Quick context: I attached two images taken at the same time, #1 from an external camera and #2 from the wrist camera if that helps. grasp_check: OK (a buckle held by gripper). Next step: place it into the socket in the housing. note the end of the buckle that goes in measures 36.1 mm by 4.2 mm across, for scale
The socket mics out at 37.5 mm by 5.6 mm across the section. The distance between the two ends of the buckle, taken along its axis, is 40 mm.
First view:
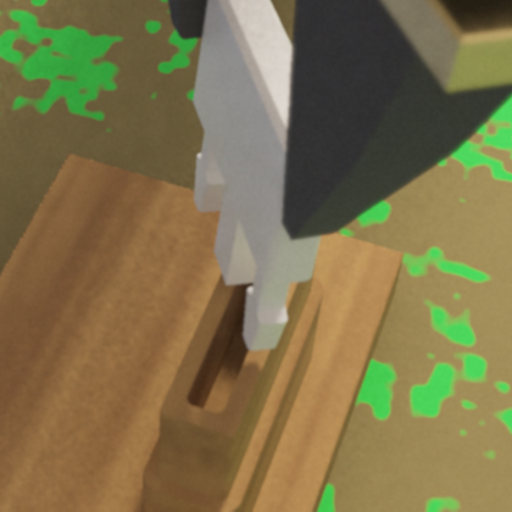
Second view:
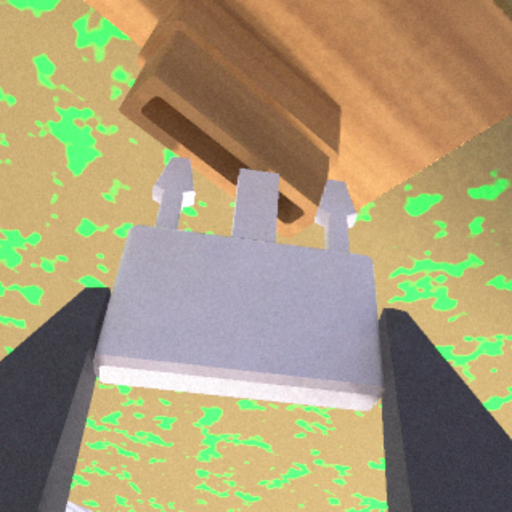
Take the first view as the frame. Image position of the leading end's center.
(233, 269)
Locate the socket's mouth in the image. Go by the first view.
(245, 309)
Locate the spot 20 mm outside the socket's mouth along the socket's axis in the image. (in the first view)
(256, 220)
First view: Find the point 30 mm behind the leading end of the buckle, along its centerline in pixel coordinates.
(262, 111)
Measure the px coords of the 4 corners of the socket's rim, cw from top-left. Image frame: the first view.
(267, 214), (301, 224), (221, 415), (184, 402)
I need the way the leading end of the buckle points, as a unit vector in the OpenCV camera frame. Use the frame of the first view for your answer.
[-0.10, 0.73, 0.67]
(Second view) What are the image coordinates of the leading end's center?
(258, 176)
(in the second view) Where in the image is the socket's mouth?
(226, 164)
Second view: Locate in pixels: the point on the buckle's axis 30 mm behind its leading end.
(245, 325)
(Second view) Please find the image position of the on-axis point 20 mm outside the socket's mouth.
(203, 243)
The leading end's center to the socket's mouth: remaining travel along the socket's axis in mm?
2 mm
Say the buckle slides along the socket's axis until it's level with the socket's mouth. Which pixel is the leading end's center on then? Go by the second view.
(259, 170)
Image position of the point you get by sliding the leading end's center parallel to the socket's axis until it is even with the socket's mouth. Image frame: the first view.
(232, 276)
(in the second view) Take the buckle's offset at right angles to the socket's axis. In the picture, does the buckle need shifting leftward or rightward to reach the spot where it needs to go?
It needs shifting leftward.
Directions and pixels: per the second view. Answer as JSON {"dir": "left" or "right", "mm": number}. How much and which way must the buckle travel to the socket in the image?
{"dir": "left", "mm": 6}
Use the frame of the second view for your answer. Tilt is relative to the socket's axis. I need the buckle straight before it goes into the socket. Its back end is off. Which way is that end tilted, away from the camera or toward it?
Away from the camera.
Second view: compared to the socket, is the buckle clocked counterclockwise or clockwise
counterclockwise
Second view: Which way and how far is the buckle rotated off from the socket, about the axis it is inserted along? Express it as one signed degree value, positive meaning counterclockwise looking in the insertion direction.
+33°
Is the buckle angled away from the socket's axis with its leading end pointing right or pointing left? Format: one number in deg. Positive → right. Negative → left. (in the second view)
-6
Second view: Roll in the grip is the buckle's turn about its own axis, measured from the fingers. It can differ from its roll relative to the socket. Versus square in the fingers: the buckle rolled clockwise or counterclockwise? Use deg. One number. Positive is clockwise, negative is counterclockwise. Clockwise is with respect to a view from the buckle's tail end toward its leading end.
5
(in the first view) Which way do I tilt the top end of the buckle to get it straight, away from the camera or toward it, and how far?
Toward the camera, 7 degrees
